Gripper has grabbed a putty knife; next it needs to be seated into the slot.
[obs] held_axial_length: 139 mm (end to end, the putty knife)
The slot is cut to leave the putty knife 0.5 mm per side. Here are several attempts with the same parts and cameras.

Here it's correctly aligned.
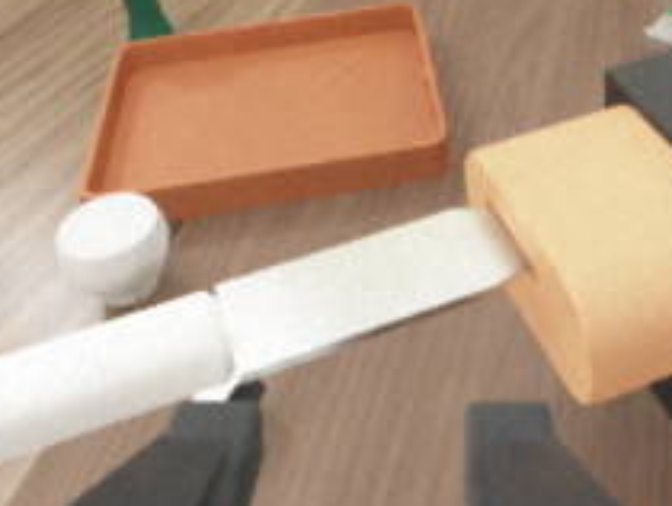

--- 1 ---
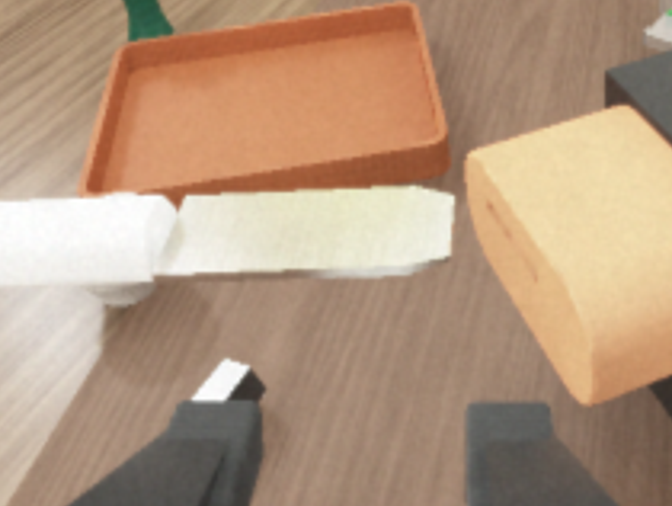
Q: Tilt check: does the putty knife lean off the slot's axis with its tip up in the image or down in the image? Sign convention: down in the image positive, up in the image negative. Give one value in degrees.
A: +16.0
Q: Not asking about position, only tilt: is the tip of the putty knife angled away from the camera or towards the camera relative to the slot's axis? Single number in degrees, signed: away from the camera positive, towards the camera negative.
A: -18.2

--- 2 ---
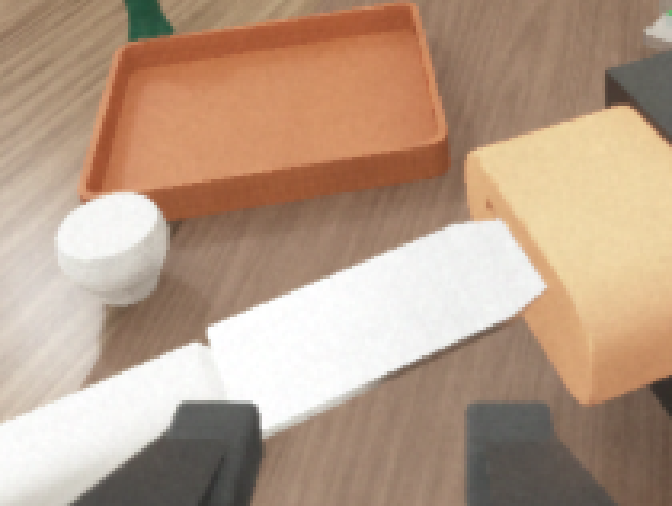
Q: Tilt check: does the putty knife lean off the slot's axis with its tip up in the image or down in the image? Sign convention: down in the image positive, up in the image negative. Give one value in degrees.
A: -4.6
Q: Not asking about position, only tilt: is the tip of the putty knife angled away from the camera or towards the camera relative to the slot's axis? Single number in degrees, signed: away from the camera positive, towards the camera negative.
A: -1.4

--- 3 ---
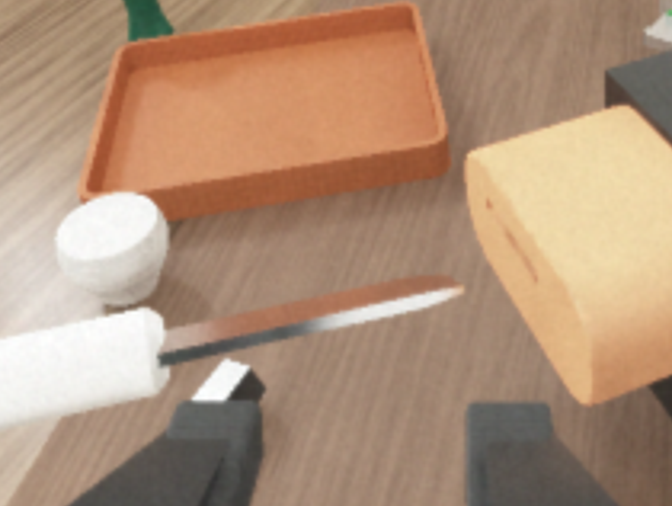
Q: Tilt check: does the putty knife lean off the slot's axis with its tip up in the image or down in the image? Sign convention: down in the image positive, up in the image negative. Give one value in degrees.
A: +6.1
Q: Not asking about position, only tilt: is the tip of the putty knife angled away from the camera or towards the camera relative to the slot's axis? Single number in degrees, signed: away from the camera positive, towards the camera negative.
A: -1.8

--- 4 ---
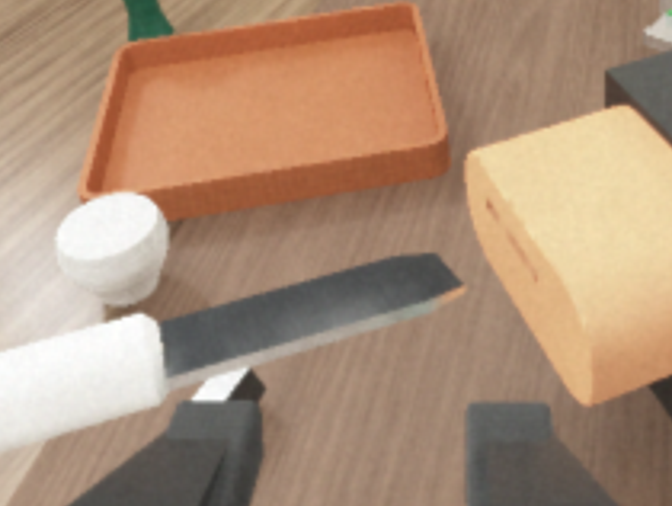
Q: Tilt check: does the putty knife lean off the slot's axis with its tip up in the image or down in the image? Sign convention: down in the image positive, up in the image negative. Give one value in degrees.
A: +2.5
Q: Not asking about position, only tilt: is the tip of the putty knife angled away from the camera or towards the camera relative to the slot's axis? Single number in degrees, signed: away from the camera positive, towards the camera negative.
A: +2.0

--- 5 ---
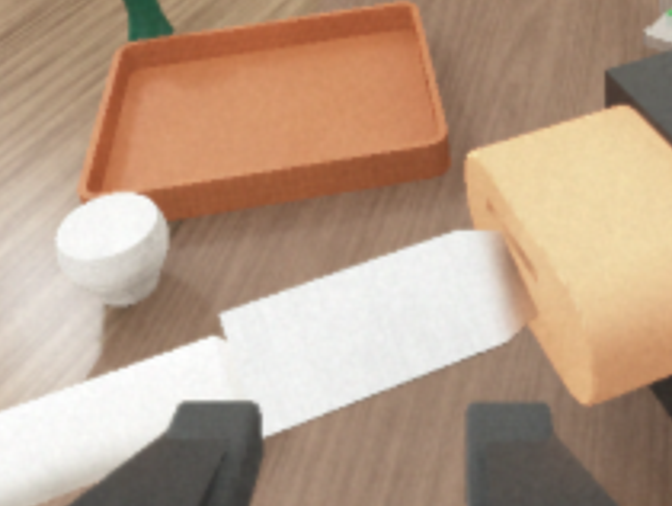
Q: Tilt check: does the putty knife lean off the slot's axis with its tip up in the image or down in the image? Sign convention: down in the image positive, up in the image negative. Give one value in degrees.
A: -1.1
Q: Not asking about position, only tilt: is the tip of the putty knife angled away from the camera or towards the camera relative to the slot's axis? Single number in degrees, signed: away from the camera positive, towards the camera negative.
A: +2.0

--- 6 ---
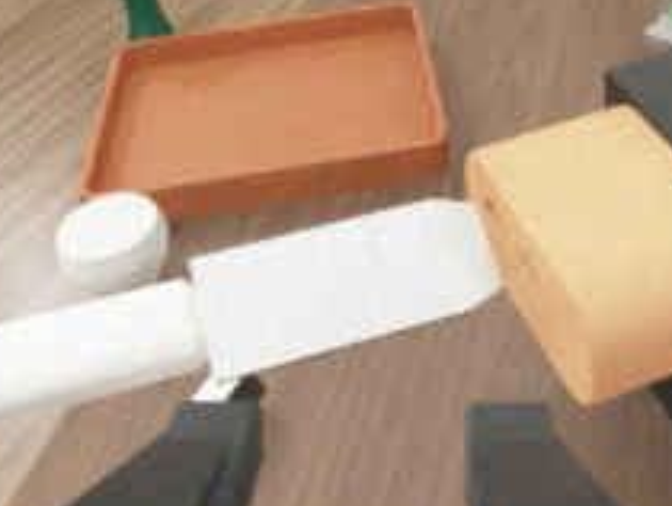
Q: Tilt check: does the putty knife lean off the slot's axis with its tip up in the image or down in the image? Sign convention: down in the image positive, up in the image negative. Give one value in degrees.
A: +3.5
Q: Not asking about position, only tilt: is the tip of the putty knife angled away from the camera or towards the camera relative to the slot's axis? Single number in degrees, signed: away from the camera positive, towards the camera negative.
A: +1.4

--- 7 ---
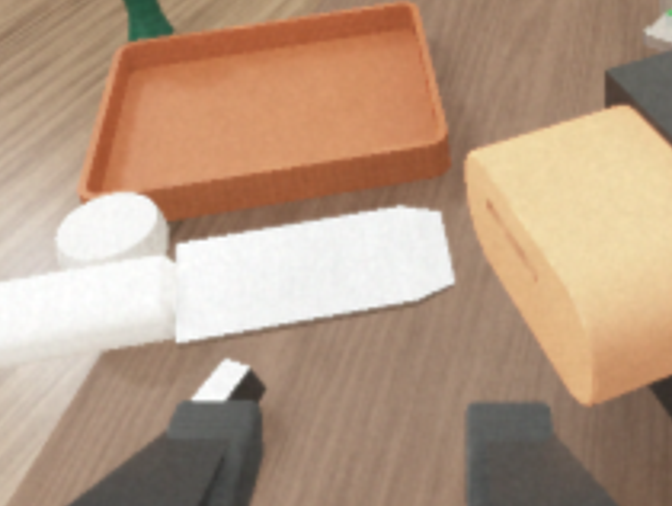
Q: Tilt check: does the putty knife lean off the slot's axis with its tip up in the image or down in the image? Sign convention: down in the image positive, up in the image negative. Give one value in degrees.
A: +8.5
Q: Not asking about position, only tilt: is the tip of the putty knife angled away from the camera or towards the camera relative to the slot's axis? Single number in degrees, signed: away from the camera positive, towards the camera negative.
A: -8.5
